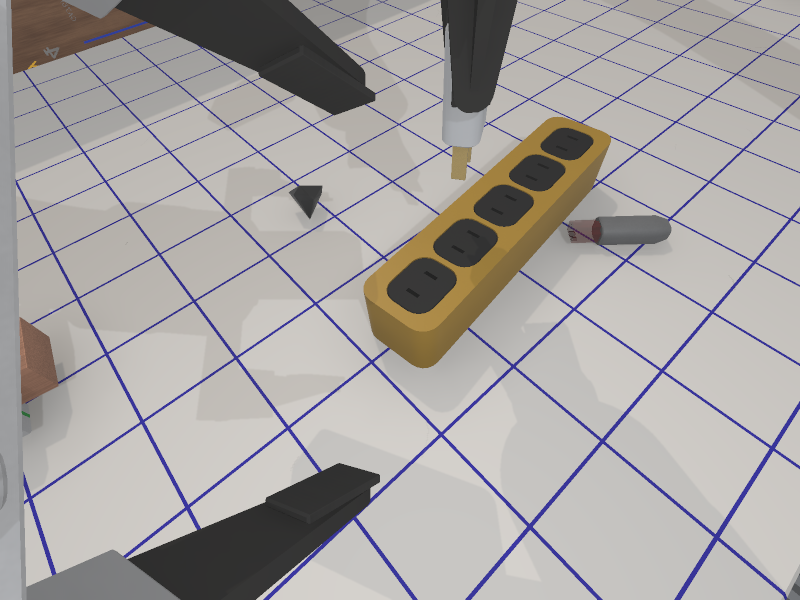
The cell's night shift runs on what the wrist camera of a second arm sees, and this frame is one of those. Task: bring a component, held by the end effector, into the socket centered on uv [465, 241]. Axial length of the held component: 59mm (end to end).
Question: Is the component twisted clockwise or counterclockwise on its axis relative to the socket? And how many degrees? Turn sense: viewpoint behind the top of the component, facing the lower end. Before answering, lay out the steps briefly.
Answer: Across its lower end, its midline runs from (453, 169) to (467, 170)
Matched to the socket, that would run from (455, 167) to (466, 172)
So it's rolled about 26° counterclockwise
Answer: counterclockwise, 26°

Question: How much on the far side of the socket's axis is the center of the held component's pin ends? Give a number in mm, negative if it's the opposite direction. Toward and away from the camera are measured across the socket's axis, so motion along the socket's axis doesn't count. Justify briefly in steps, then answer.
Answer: Lower end at (460, 170), socket at (465, 241)
Gap along the axis ≈ 29.6 mm
Pushed straight in, it lands at (457, 219)
Its miss has a component of 21.2 px farther from the camera
Scale that way ≈ 1.44 px/mm
Offset = 21.2 / 1.44 = 14.7 mm
Answer: 14.7

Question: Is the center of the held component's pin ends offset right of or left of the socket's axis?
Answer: left

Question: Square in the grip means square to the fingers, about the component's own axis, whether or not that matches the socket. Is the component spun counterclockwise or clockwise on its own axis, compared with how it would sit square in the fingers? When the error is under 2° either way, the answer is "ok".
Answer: clockwise
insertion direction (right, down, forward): [0.04, 0.57, 0.82]
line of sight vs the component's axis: 53°
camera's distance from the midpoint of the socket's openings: 20.4 cm
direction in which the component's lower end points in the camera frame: [0.04, 0.57, 0.82]
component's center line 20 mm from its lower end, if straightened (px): (464, 128)
